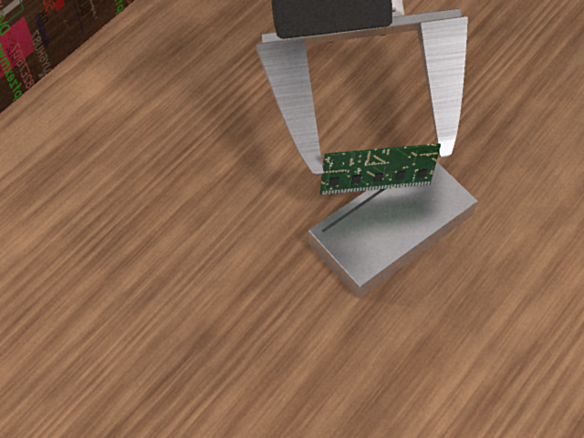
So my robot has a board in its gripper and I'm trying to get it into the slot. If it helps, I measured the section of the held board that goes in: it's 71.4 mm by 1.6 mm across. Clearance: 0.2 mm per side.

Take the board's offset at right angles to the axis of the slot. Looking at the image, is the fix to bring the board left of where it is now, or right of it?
The fix is to bring it left.
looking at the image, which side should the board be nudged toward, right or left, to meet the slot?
left
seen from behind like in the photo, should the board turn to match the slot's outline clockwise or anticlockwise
anticlockwise
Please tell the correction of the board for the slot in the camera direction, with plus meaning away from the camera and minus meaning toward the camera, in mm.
-5 mm
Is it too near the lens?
No
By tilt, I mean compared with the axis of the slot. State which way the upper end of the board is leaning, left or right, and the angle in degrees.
Right, 2 degrees
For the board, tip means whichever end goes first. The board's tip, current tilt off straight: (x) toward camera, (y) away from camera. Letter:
x
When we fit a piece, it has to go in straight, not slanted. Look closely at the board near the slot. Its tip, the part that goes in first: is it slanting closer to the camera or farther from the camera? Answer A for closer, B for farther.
A
